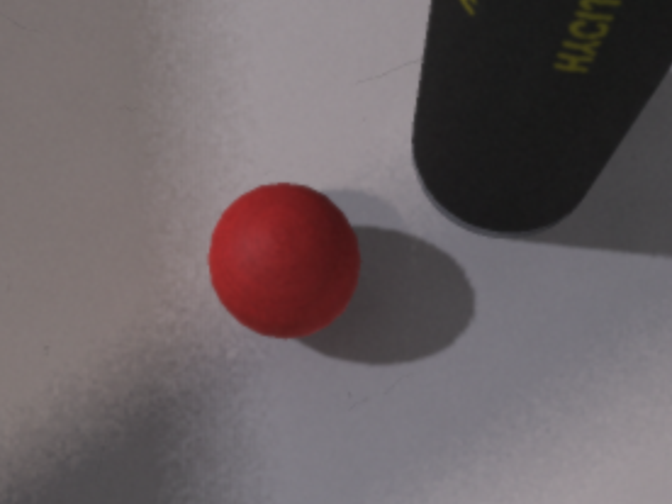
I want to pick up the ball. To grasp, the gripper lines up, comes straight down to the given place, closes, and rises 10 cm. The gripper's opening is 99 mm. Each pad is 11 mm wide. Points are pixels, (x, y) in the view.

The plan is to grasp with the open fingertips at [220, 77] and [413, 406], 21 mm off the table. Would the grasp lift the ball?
Yes.
